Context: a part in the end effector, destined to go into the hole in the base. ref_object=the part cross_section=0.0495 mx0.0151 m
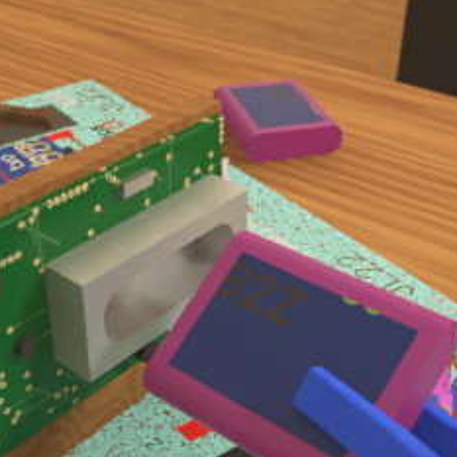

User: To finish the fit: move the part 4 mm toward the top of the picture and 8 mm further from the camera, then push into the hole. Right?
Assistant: Not yet. Roll the part 33° clockwise, as seen from its tail end. Then make that move, and slide it straight in.

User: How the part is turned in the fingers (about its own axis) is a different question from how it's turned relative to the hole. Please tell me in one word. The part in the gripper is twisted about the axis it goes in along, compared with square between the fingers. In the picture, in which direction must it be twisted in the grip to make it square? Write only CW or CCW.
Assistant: CCW
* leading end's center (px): (201, 311)
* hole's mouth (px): (173, 280)
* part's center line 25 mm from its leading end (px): (278, 351)
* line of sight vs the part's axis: 58°
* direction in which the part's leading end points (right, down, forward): [-0.77, -0.37, 0.53]
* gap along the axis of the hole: 17 mm
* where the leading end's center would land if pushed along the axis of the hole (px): (152, 286)
